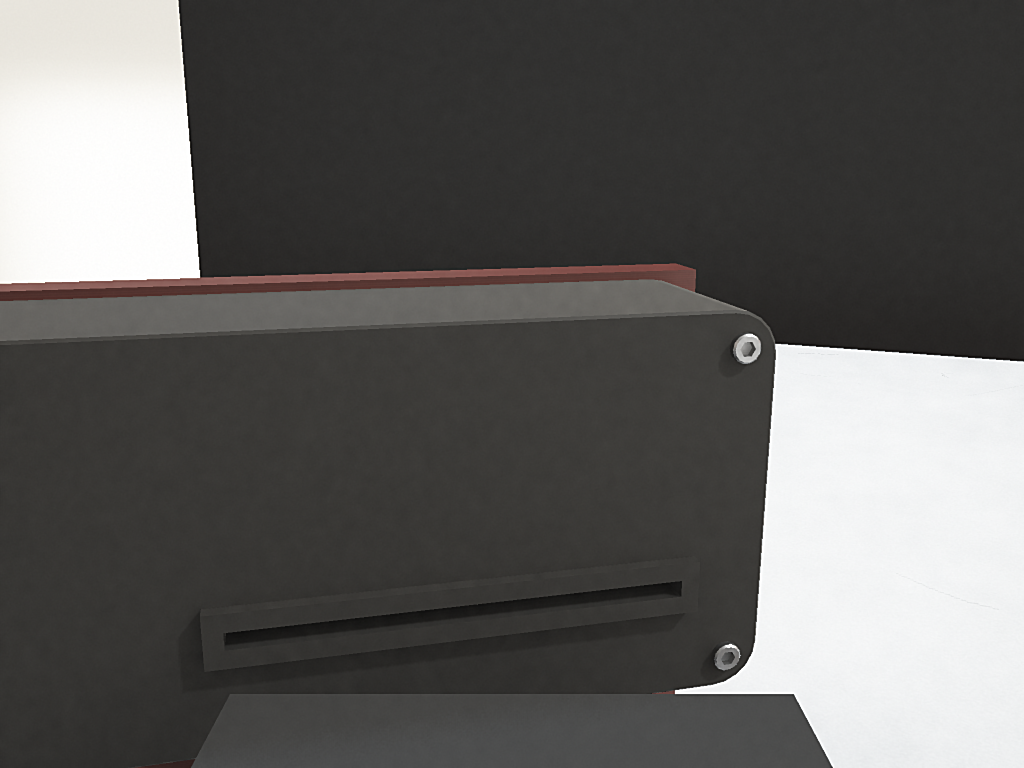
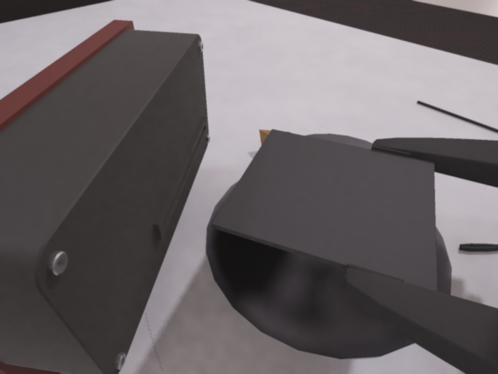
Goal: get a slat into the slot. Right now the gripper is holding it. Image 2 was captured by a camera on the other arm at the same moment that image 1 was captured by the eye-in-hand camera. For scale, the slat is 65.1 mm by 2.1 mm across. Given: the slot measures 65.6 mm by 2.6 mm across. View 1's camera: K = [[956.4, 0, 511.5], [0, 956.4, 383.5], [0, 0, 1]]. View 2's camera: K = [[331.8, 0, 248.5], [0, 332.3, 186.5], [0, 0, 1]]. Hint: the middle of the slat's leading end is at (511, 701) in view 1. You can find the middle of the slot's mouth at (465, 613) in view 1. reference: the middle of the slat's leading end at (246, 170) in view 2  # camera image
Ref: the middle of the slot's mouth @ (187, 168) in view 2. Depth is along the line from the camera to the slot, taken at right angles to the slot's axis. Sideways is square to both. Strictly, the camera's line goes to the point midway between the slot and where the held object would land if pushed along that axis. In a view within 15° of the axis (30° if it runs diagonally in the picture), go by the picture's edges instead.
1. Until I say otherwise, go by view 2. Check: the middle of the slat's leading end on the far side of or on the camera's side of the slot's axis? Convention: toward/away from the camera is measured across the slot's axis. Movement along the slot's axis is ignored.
camera's side

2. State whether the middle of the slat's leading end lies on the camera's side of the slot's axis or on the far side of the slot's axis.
camera's side

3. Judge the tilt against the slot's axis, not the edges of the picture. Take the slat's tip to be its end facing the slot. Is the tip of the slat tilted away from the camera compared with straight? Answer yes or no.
yes

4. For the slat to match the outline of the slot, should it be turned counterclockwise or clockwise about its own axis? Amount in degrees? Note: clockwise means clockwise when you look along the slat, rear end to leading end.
0.0 deg
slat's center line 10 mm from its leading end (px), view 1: (511, 753)
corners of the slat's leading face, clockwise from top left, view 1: (236, 693), (787, 693), (786, 709), (237, 709)
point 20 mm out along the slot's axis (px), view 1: (498, 690)
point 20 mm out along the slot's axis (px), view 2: (234, 172)
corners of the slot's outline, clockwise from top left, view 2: (205, 124), (205, 129), (163, 228), (162, 223)
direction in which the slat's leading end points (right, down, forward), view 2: [-0.93, -0.25, 0.28]
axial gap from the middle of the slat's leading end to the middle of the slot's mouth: 25.2 mm
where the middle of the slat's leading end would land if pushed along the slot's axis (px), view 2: (187, 164)
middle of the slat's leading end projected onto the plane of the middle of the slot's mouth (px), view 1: (468, 602)

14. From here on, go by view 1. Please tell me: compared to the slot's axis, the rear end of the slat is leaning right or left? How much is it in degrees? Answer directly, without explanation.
left, 12.7 deg

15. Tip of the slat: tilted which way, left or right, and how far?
12.7° to the right
